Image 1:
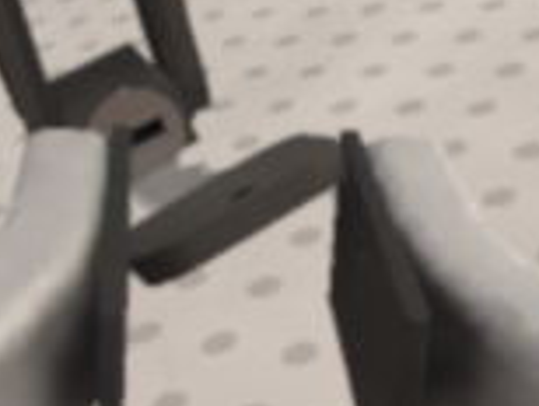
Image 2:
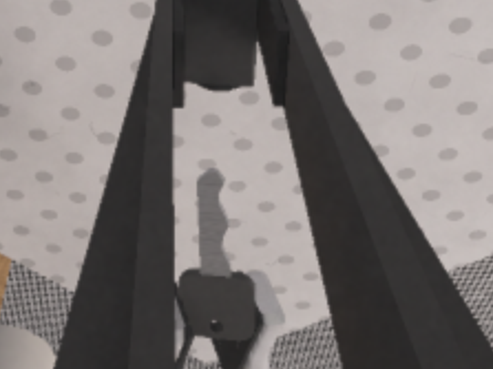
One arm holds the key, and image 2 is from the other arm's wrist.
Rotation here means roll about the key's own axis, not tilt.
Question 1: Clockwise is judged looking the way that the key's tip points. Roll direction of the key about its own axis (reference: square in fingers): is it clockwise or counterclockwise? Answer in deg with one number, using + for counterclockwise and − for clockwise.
31
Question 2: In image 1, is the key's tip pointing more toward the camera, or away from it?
Away
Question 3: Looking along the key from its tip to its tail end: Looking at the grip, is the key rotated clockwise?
Yes
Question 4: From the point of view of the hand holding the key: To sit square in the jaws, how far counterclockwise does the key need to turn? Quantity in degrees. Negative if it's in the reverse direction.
-31
